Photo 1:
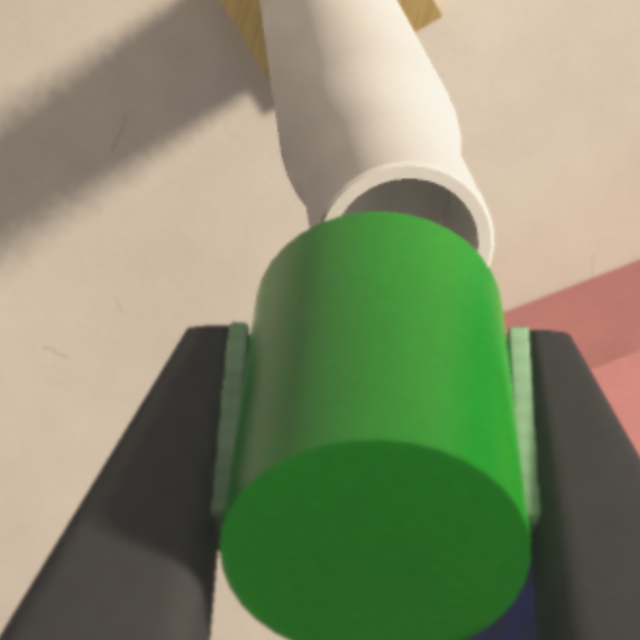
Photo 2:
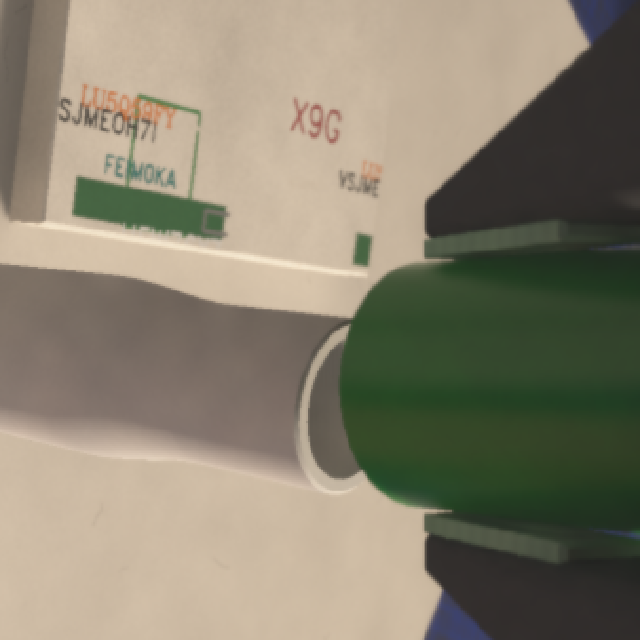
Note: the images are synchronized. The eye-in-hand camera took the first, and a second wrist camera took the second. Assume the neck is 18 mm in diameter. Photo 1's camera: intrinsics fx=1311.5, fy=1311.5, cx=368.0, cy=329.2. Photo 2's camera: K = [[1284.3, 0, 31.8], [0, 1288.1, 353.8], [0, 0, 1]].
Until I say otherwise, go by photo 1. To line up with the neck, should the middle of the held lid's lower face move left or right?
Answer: right

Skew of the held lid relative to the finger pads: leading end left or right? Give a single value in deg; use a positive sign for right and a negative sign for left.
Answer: 0

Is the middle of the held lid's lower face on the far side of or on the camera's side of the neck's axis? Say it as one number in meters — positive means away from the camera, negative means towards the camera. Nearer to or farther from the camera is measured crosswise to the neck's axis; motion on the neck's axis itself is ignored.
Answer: 0.002

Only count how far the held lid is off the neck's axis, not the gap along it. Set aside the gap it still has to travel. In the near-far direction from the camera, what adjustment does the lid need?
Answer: Move it nearer the camera.

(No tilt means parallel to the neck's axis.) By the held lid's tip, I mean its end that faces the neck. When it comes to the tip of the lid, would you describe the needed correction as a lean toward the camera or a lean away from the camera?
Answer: Away

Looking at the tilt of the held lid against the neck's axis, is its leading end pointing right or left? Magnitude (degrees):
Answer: 9° right

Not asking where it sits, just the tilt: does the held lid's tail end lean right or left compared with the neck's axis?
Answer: left
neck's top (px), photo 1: (405, 248)
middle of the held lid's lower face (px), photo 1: (378, 316)
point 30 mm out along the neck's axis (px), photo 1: (454, 399)
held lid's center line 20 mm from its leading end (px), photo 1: (376, 458)
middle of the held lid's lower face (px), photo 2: (422, 384)
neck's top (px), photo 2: (350, 407)
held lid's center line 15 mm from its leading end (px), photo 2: (564, 388)
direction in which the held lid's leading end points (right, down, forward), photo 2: [-0.56, 0.00, 0.83]
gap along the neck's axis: 0.009 m
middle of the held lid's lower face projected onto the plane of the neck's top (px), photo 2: (338, 371)
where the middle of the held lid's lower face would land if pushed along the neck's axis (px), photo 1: (368, 275)
